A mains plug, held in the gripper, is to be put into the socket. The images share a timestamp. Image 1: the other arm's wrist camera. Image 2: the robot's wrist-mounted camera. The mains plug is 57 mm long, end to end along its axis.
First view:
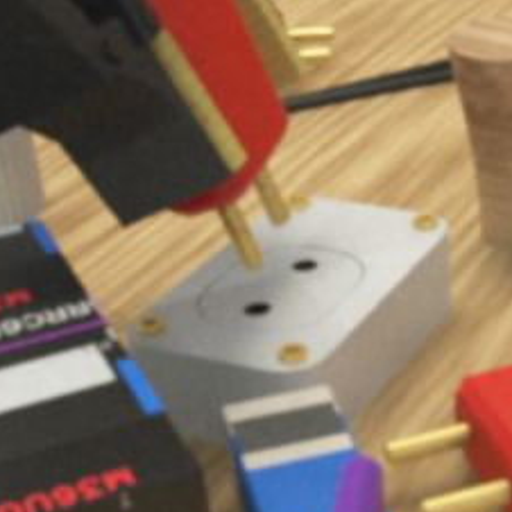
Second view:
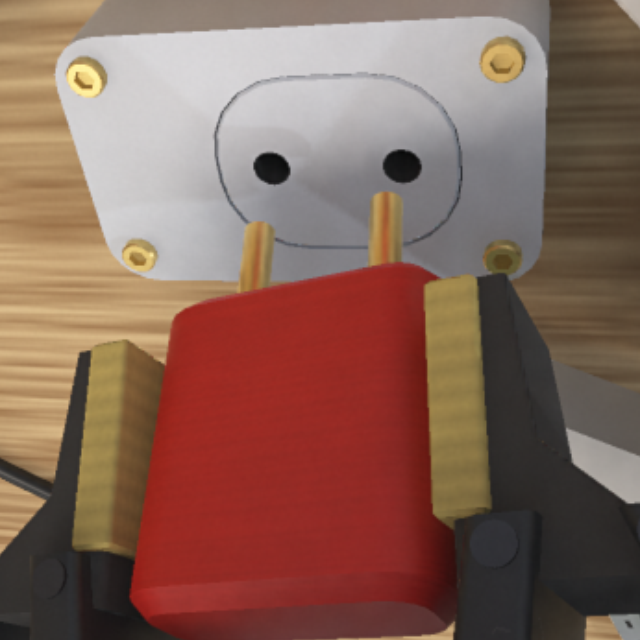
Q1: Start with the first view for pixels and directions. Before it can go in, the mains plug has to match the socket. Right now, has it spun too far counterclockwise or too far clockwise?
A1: counterclockwise

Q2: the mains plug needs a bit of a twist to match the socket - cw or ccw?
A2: cw

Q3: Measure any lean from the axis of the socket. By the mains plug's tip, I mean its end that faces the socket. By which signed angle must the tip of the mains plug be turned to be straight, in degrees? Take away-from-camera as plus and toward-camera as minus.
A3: +6°

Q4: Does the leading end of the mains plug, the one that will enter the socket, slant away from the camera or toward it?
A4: toward

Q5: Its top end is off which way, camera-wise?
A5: Away from the camera.

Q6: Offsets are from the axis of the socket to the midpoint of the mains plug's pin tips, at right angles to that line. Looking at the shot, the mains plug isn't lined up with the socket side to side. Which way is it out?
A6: Left

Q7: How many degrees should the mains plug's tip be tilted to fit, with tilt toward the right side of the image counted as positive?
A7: -18°

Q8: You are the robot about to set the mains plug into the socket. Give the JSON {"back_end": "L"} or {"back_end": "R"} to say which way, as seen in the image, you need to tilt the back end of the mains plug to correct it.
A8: {"back_end": "R"}

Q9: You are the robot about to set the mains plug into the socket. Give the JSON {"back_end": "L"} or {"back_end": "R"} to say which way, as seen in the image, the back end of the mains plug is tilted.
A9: {"back_end": "L"}

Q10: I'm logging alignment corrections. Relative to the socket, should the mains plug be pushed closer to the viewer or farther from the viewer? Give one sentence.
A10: It should be pushed closer to the viewer.

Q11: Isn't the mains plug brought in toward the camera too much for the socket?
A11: No
